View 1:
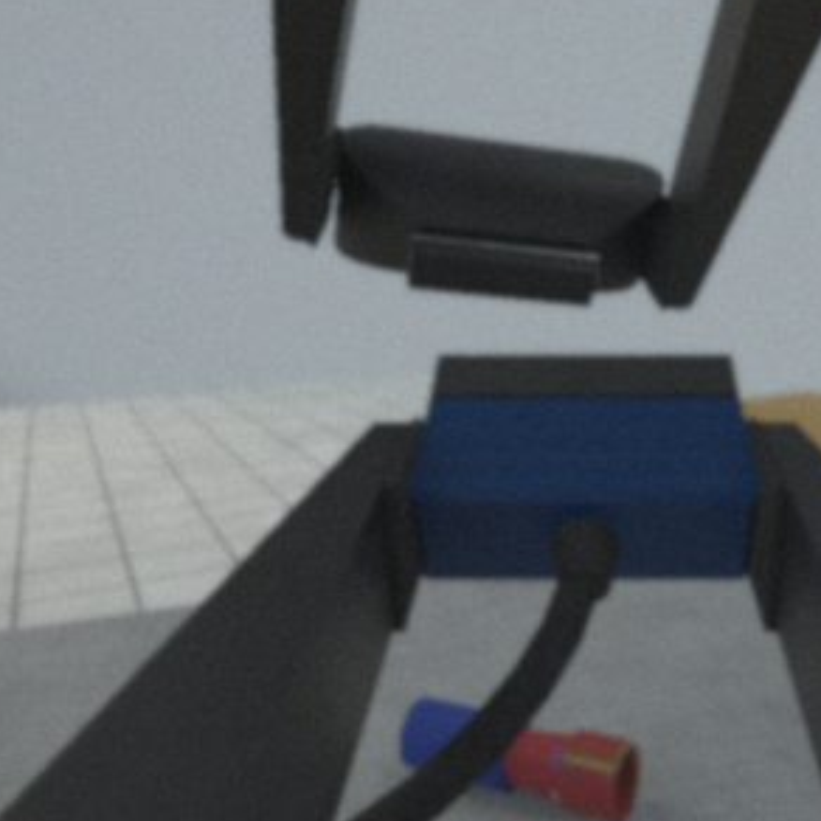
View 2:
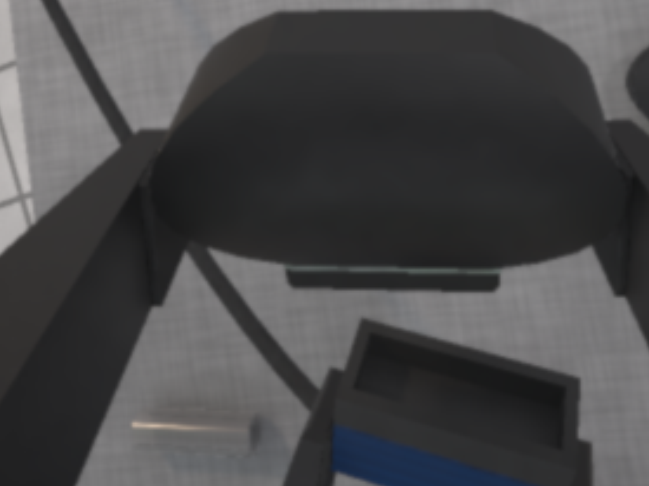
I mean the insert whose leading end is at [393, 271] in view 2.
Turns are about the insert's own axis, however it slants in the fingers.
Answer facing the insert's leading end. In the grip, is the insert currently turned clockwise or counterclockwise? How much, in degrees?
counterclockwise, 4°

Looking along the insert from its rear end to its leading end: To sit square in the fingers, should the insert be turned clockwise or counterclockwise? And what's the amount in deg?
counterclockwise, 4°

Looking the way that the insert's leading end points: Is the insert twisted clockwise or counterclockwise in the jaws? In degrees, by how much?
clockwise, 4°

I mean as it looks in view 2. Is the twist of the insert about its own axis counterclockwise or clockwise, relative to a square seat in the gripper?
clockwise
